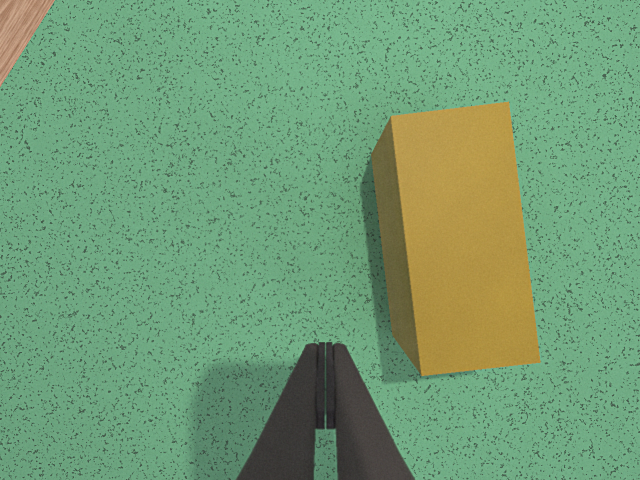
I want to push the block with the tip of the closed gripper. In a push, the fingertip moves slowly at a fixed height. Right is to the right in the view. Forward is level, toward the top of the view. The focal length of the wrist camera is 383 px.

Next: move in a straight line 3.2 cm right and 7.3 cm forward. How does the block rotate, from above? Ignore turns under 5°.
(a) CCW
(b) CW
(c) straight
b

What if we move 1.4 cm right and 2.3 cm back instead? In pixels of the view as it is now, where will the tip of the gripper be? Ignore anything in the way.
(365, 416)

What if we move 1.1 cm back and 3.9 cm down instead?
(325, 348)

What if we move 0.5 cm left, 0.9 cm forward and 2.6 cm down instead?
(312, 309)

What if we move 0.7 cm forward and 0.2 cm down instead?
(325, 328)

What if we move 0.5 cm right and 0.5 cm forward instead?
(339, 336)

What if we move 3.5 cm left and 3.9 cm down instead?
(248, 325)
